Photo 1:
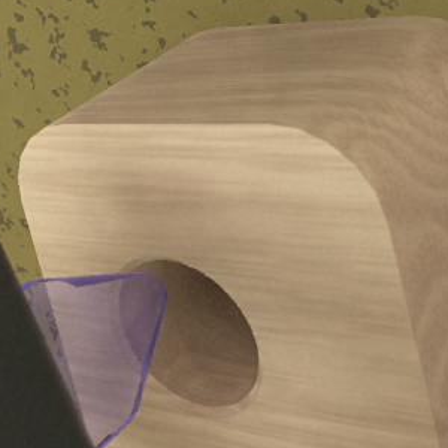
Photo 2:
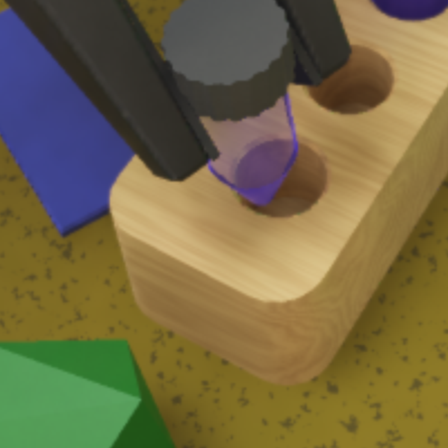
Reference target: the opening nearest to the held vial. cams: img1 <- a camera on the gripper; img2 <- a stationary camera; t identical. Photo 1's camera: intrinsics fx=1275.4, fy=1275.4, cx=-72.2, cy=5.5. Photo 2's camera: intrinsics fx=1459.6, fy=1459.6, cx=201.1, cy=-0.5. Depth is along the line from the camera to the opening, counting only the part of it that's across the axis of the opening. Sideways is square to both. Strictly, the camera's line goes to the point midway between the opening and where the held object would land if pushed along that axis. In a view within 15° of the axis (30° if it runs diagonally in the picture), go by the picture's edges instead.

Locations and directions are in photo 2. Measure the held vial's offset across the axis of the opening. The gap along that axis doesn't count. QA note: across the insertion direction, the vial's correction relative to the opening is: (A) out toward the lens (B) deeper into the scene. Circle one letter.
B

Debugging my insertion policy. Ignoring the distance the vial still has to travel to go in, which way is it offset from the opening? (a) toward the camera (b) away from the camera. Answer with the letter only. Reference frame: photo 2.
a

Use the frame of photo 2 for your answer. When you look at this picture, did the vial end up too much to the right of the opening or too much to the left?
left

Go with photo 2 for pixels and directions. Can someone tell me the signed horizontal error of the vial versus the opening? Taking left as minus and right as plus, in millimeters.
-3.5 mm

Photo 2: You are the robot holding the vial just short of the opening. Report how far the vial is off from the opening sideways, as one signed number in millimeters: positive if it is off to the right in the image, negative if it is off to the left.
-3.5 mm

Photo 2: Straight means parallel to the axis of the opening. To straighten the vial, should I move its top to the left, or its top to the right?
Top to the right
